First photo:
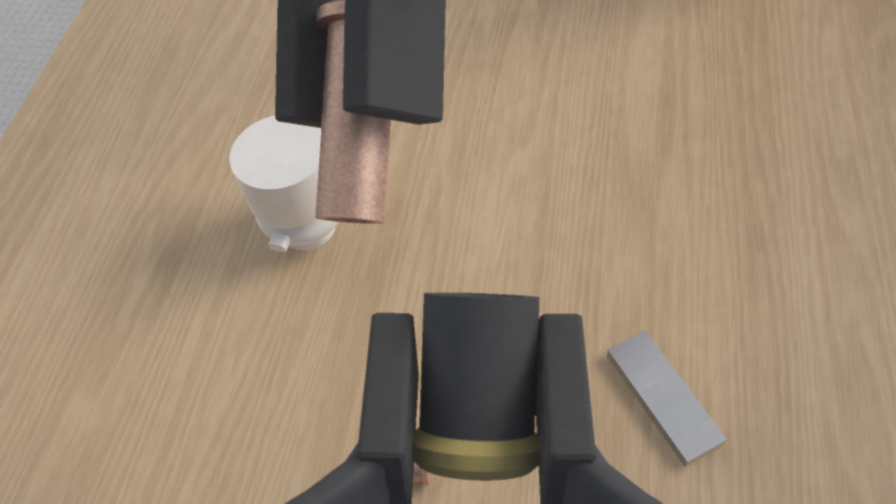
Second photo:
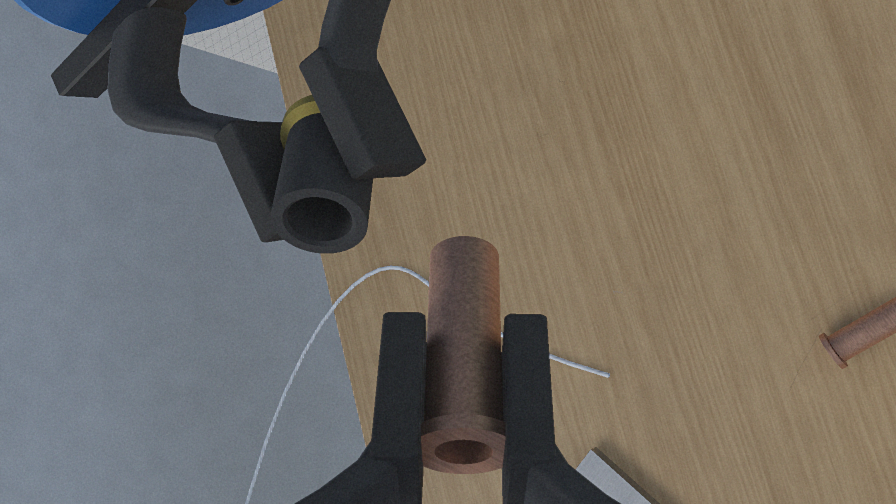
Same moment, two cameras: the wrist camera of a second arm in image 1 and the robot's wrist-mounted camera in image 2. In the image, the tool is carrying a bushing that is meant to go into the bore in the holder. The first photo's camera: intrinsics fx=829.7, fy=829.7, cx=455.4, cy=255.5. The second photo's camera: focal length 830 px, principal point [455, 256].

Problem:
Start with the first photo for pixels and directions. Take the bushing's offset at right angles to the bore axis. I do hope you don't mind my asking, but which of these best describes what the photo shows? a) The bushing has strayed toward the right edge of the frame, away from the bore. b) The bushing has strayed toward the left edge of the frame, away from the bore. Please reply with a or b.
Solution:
b
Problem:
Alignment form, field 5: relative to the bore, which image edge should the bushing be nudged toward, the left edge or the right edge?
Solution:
Right edge
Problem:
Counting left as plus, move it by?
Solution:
-20 mm
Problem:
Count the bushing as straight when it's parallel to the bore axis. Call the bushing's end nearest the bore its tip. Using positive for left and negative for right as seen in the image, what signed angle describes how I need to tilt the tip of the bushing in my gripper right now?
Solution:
-2°
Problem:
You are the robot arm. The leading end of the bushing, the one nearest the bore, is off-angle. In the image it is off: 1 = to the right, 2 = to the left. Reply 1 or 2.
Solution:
2
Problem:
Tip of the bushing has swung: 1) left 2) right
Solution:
1
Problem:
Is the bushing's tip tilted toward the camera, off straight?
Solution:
Yes.
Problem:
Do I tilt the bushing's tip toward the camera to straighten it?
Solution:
No.
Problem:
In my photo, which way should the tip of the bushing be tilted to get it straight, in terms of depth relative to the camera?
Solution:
Away from the camera
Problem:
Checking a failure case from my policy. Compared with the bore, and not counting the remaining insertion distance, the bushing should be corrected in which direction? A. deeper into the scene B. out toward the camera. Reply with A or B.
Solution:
B
